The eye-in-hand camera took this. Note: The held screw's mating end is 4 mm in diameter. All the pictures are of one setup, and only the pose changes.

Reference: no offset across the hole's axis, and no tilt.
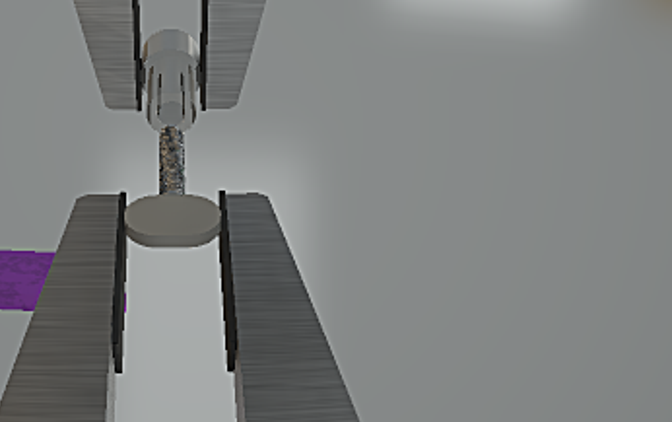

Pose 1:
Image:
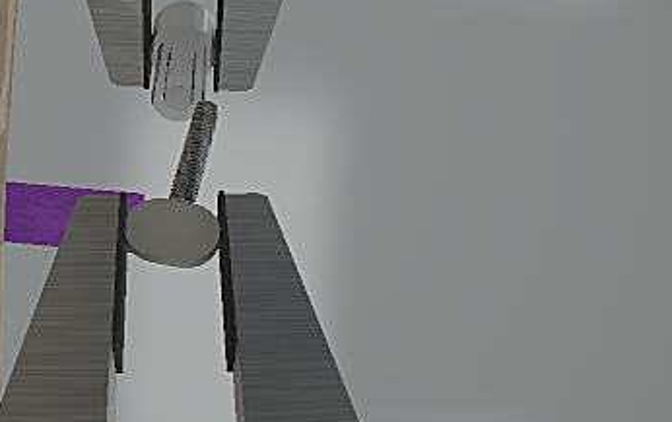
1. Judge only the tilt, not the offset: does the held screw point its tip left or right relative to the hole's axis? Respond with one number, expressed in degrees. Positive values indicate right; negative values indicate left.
+10

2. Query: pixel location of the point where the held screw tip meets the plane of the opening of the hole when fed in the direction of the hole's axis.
(208, 105)

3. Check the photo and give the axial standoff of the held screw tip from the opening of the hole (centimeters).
0.1

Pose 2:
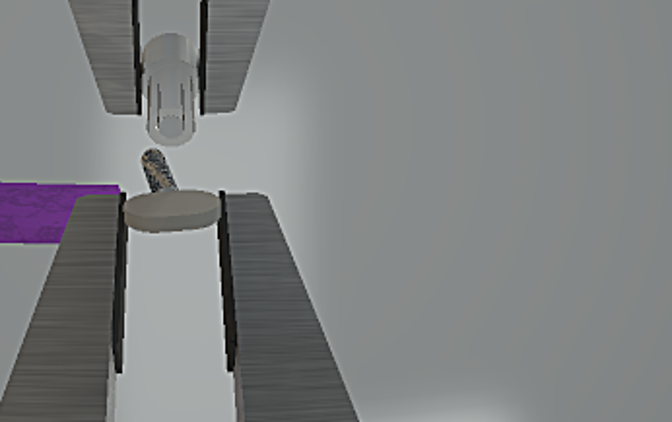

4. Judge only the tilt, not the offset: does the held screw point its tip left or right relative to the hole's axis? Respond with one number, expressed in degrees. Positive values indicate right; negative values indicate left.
-7

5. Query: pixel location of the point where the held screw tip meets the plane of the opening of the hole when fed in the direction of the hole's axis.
(153, 128)

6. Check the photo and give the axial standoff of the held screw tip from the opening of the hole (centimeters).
0.9

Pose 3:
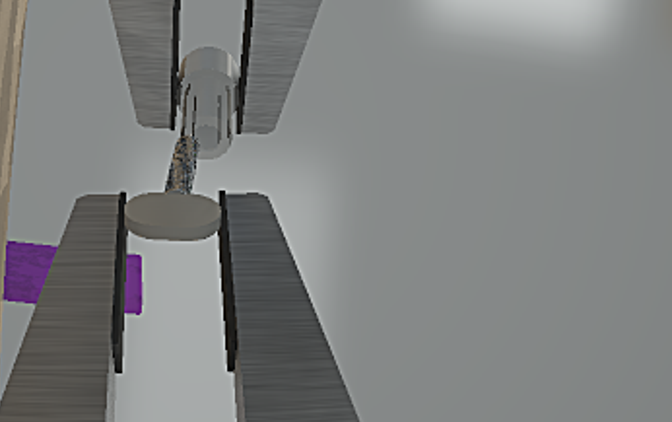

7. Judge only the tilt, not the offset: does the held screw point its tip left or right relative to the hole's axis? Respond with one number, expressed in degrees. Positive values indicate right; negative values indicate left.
+3

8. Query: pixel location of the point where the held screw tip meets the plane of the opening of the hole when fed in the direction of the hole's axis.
(187, 144)

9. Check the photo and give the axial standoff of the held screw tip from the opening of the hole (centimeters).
0.0

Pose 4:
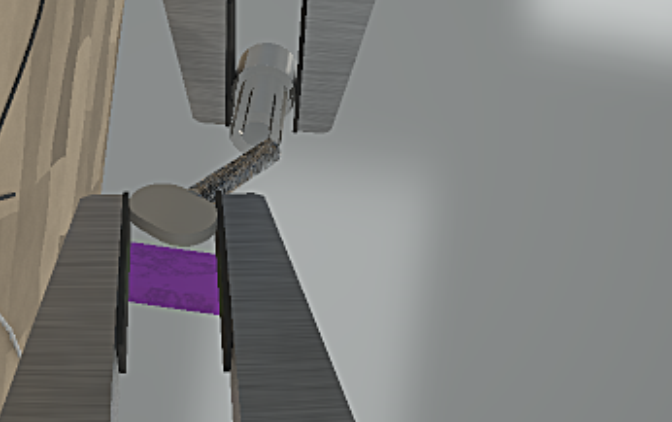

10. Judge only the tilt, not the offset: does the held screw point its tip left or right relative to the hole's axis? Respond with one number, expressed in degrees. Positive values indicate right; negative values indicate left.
+32

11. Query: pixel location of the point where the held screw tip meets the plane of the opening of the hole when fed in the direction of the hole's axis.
(273, 142)

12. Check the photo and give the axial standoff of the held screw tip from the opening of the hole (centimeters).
0.2
